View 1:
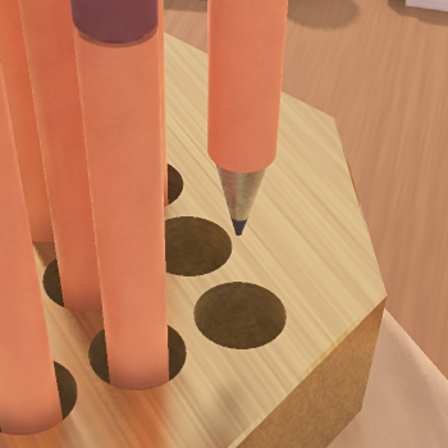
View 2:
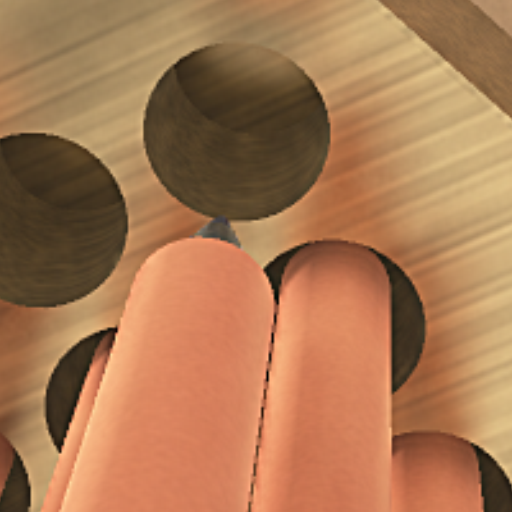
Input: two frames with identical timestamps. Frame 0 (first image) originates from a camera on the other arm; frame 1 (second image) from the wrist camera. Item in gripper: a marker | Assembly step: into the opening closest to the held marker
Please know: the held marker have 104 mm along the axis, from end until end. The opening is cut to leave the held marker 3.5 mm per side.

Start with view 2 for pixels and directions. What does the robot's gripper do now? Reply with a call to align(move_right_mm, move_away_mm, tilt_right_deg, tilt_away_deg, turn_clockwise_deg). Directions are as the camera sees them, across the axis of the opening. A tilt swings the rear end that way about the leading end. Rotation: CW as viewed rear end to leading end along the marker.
align(-0.5, -1.1, 0, 0, 0)

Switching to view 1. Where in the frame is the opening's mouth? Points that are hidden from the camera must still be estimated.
(240, 314)

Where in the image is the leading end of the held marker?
(238, 233)

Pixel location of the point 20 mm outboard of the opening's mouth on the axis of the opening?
(244, 237)

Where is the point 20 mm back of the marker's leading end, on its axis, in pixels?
(242, 140)

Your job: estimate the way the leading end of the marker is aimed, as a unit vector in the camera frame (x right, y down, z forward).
[-0.07, 0.60, 0.79]

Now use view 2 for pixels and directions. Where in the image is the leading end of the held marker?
(221, 221)

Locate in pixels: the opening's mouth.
(236, 132)

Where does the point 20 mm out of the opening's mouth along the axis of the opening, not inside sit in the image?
(219, 204)

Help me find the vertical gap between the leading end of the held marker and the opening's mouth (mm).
21.2

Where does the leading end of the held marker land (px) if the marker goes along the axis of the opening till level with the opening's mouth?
(239, 144)

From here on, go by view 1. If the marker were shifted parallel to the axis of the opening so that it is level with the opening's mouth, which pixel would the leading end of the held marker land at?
(234, 315)

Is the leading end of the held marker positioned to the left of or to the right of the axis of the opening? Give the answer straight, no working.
left

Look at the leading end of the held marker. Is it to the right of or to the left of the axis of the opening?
left
